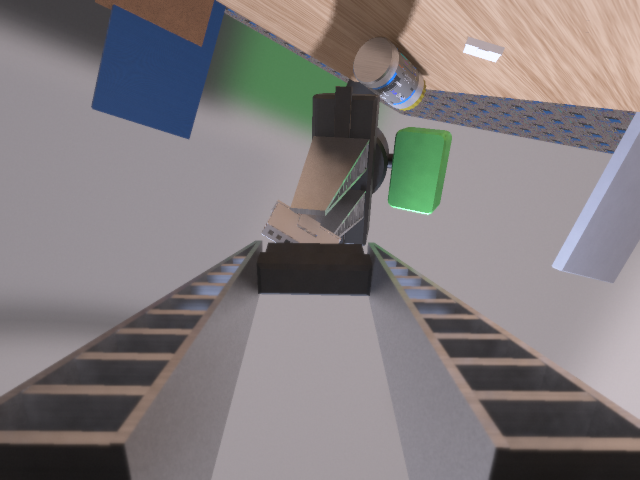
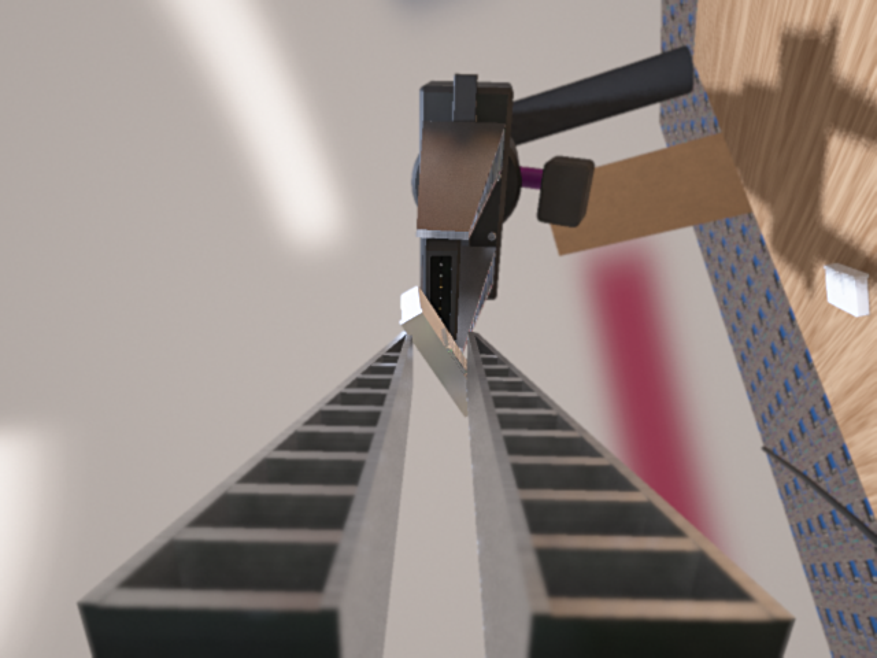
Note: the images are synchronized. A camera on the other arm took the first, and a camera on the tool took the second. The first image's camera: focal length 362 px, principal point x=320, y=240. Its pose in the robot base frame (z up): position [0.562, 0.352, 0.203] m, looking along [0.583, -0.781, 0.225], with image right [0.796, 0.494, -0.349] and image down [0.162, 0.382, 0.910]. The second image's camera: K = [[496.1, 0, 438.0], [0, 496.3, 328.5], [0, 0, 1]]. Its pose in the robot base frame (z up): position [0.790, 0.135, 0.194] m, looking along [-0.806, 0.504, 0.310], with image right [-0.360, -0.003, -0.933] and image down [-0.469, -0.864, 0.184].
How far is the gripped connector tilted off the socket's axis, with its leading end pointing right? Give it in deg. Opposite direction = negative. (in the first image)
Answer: -6.0
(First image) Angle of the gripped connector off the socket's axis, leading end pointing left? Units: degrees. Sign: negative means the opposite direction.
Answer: +6.0
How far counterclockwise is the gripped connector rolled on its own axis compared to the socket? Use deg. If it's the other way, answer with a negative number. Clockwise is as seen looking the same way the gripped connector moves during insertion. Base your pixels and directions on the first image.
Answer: +31.1
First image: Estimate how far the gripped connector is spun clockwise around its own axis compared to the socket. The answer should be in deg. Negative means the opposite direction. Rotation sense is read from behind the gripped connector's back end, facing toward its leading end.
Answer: -31.1
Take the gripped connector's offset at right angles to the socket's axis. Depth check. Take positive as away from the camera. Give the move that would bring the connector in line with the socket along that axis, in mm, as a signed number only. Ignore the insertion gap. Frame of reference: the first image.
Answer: -1.1
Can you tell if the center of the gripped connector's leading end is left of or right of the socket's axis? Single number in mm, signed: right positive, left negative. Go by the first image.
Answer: -7.3
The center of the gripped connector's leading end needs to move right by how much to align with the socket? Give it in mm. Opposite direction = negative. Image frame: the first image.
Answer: +7.3
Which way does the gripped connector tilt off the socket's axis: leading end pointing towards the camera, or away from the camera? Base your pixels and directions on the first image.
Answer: Away
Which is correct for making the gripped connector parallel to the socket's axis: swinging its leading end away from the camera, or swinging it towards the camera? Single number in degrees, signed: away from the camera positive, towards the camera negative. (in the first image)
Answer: -5.8
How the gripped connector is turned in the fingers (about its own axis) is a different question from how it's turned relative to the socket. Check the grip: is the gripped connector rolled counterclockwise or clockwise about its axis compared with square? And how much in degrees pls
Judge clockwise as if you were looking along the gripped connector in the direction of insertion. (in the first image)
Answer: Counterclockwise, 31.4°
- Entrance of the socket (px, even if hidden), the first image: x=314, y=254
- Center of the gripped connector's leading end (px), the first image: x=298, y=249
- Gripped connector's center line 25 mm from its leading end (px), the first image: x=306, y=224
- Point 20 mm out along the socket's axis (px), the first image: x=315, y=236
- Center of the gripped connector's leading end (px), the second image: x=437, y=332
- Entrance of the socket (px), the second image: x=440, y=305
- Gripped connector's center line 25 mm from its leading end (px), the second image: x=444, y=367
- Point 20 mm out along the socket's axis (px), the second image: x=439, y=334
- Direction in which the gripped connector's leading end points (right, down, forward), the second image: [-0.08, -0.41, 0.91]
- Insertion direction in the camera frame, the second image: [0.01, -0.51, 0.86]
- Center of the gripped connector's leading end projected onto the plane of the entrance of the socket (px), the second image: x=437, y=323
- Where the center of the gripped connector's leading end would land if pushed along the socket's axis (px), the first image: x=298, y=255
